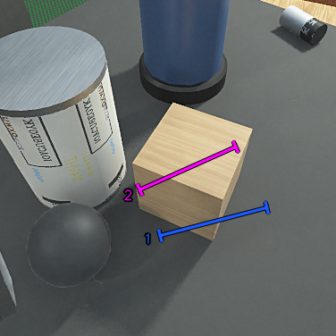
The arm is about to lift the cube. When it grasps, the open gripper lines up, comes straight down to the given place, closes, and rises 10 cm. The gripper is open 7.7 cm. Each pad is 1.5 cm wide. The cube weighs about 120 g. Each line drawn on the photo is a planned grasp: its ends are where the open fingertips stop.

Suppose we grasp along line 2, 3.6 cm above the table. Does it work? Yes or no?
No
